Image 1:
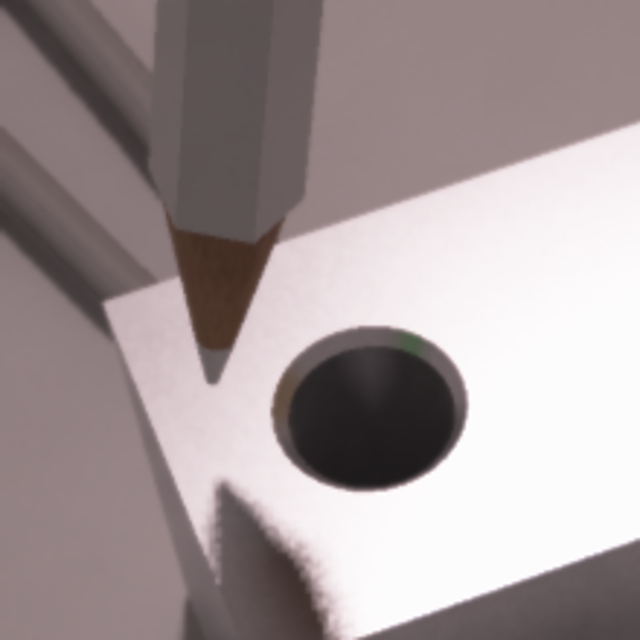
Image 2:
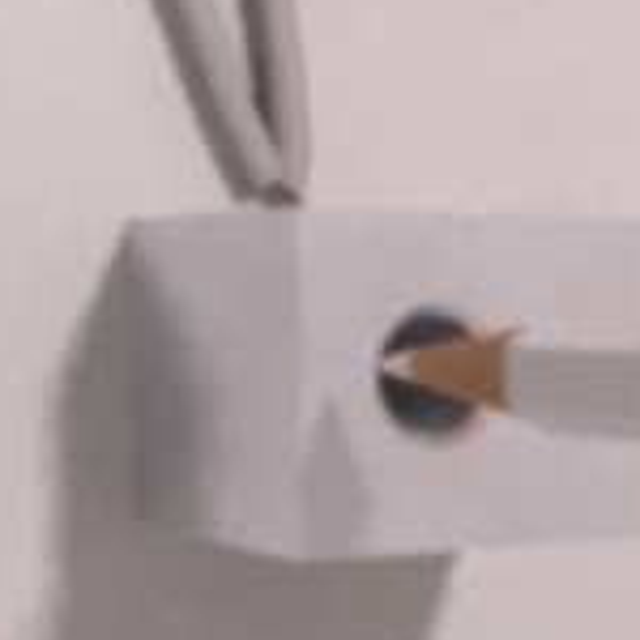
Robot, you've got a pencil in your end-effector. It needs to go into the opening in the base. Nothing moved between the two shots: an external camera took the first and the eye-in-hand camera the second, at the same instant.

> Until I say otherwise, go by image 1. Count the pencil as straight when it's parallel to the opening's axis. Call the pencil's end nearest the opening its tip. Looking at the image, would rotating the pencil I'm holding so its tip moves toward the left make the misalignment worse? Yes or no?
Yes
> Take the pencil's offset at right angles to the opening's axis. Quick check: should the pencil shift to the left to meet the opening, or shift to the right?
It should shift to the right.
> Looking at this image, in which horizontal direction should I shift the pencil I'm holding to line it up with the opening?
To the right.
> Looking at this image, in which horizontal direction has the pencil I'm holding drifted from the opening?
To the left.
